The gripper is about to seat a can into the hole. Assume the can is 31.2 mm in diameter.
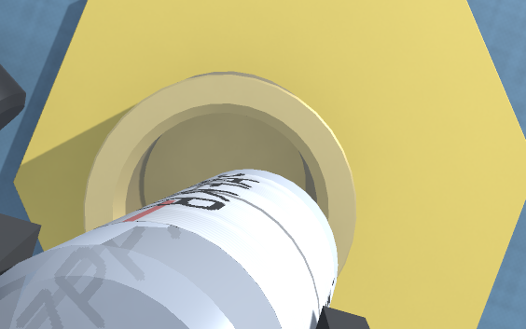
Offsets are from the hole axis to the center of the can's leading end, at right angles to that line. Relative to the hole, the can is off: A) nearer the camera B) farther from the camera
B
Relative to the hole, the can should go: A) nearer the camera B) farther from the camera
A
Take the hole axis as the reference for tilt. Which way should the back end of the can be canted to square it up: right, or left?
It should be canted right.
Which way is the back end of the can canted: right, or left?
It's canted left.
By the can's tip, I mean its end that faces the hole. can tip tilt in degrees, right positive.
15
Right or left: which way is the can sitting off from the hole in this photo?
right
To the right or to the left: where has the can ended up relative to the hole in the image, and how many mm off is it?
To the right, 5.9 mm
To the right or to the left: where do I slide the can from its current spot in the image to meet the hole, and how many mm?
To the left, 5.9 mm
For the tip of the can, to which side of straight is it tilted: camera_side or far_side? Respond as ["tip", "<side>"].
["tip", "far_side"]
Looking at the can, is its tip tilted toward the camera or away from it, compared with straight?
away
